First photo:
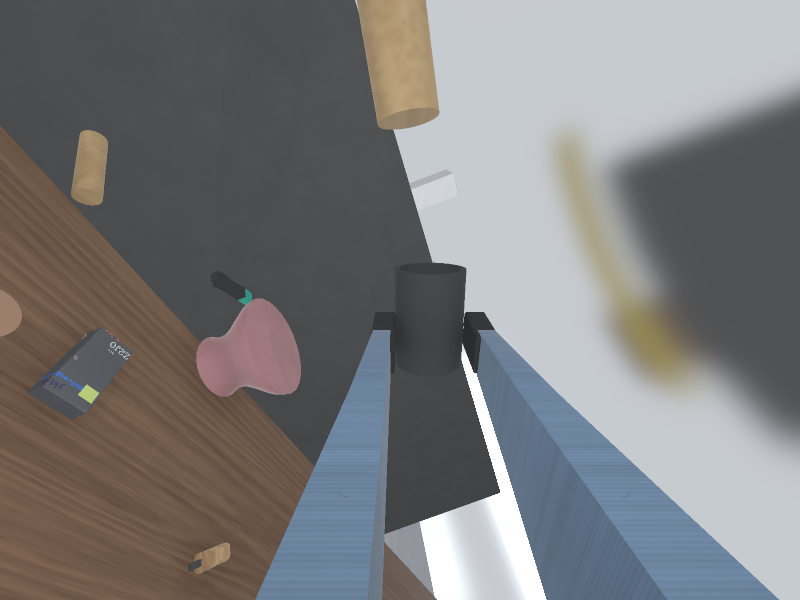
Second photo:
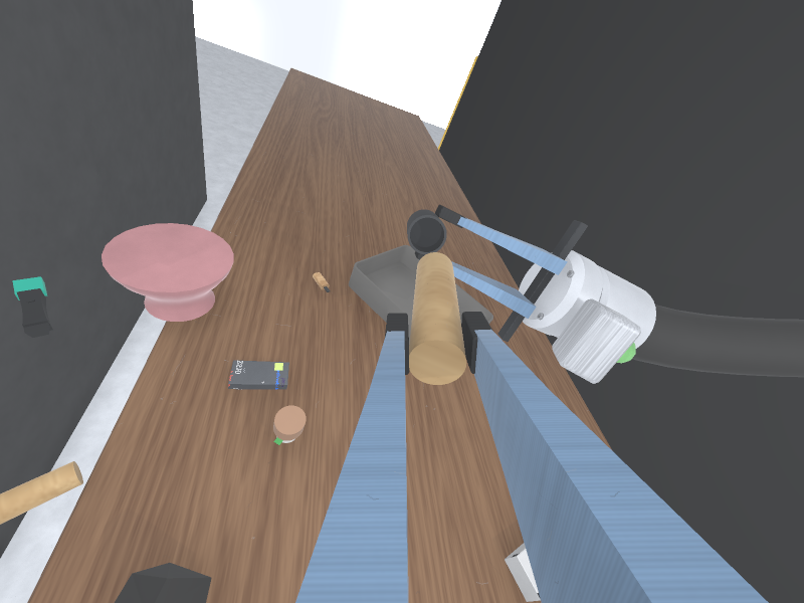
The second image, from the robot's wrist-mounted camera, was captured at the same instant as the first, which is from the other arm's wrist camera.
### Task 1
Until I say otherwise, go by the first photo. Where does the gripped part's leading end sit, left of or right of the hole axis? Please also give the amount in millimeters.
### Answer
Left, 7 mm

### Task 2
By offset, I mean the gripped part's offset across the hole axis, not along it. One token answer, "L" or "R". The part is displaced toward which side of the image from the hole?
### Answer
L

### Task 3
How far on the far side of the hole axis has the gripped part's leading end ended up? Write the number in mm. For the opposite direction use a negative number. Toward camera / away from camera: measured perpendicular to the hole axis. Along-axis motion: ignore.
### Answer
-5

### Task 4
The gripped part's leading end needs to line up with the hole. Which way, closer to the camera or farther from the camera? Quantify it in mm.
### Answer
Farther, 5 mm

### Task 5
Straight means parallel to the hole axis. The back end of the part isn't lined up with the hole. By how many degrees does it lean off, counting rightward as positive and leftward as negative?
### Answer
-10°

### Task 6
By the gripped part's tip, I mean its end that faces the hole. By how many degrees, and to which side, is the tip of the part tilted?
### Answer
10° to the right
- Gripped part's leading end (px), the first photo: [408, 119]
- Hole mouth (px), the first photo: [430, 268]
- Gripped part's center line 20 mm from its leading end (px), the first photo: [396, 34]
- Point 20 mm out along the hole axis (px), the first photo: [431, 203]
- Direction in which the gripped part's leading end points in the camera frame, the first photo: [0.17, 0.95, 0.26]
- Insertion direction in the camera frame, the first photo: [0.00, 0.96, 0.27]
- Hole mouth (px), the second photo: [427, 235]
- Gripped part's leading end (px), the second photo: [434, 269]
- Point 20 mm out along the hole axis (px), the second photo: [429, 241]
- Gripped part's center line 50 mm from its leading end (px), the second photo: [436, 330]
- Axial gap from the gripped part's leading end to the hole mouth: 42 mm
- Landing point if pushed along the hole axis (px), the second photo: [428, 249]
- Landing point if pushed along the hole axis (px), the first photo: [407, 270]
